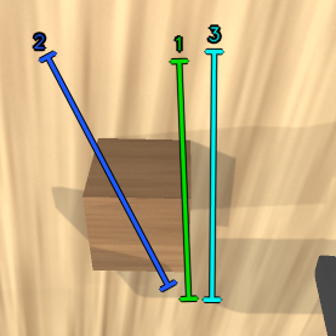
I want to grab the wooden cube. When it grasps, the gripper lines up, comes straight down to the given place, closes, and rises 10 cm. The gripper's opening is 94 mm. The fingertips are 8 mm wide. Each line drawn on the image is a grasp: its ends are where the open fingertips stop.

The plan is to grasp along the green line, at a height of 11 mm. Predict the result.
It's held firmly, and lifts cleanly.
